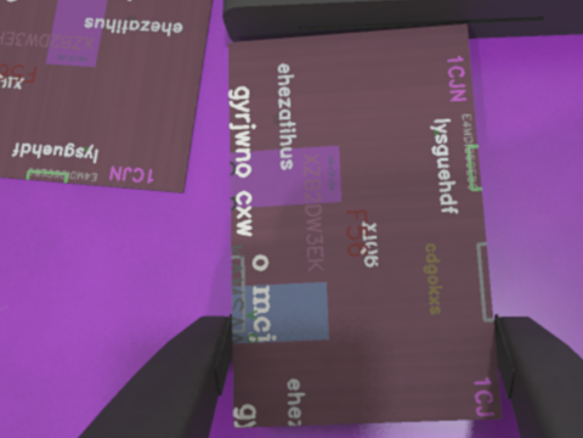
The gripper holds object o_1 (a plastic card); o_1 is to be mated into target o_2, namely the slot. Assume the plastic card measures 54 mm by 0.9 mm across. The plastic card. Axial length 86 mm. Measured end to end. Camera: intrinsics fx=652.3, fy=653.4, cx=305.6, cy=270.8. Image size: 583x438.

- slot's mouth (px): (419, 23)
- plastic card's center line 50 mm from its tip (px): (357, 249)
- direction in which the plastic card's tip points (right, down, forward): [-0.04, -0.98, 0.19]
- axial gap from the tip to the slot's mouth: 2.3 mm
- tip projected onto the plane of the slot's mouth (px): (345, 24)
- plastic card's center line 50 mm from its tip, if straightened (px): (347, 249)
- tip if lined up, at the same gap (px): (419, 32)

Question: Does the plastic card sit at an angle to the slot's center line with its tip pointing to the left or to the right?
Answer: left

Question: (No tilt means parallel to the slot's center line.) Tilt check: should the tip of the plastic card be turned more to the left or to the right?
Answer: right

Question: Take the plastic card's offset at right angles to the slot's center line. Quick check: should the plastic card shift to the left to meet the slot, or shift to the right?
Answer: It should shift to the right.
